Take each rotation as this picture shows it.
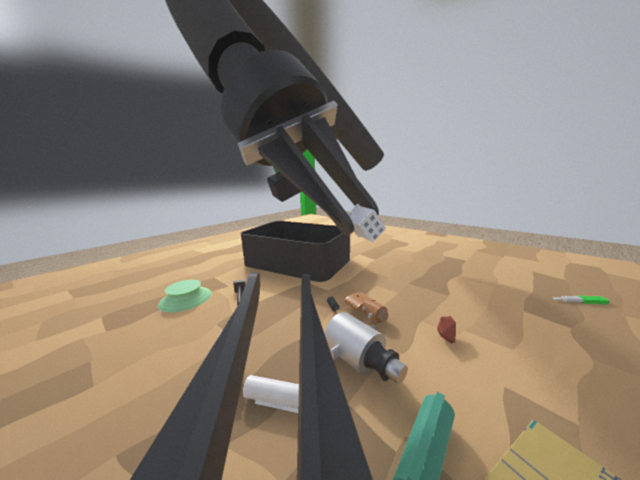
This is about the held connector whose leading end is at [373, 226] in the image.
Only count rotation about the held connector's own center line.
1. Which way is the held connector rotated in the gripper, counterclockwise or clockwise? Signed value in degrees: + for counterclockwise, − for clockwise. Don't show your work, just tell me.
16.3
